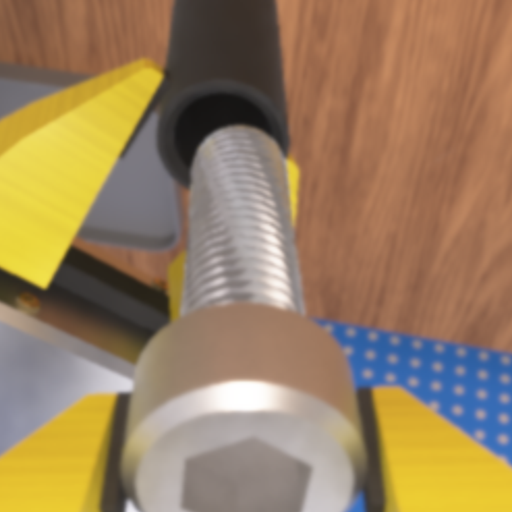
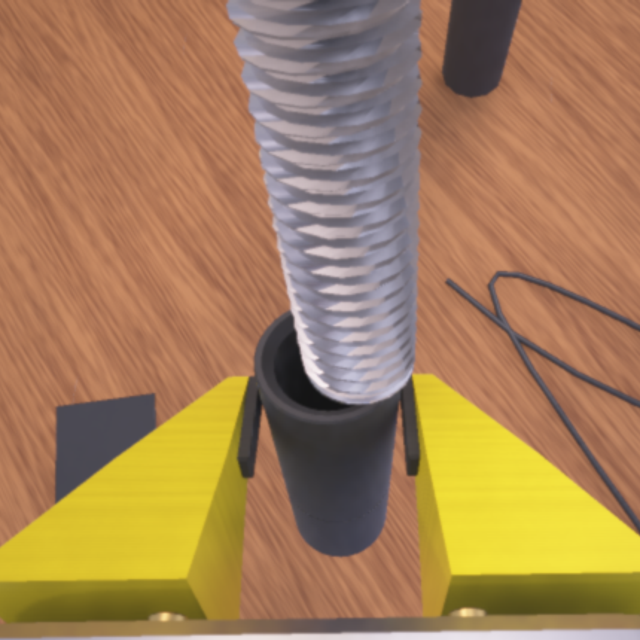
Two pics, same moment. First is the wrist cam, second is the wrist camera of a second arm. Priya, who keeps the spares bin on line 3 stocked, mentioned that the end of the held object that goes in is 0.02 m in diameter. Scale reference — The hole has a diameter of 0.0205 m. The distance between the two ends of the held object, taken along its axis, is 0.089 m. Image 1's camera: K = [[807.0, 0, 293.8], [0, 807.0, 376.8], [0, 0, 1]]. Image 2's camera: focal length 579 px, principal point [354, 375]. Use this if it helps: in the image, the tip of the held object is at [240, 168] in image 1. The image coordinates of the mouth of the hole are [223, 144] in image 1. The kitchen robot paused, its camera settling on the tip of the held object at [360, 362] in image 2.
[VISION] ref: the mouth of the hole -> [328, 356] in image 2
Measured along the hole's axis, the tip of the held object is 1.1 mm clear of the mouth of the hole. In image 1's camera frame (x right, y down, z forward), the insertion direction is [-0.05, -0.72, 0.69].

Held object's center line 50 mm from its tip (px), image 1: [242, 306]
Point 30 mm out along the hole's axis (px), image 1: [222, 231]
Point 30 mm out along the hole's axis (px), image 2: [319, 233]
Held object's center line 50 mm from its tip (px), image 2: [332, 75]
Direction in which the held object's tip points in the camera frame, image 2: [0.07, 0.61, 0.79]
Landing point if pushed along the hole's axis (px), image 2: [360, 365]
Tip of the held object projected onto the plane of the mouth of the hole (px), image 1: [240, 165]

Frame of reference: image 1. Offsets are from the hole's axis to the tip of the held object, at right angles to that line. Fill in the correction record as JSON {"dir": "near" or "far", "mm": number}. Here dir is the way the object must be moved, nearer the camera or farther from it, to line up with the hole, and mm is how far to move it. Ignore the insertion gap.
{"dir": "near", "mm": 4.9}

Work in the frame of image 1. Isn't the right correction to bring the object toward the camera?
Yes

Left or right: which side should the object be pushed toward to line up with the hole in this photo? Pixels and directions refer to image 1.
left

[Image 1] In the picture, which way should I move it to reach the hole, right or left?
left

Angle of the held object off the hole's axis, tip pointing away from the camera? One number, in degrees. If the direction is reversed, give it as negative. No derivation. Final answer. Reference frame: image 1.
6.2

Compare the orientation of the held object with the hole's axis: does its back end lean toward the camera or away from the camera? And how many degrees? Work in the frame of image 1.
Toward, 6.2°

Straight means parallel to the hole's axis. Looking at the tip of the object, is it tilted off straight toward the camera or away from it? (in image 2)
Toward

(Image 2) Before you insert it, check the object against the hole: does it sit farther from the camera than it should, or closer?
Closer
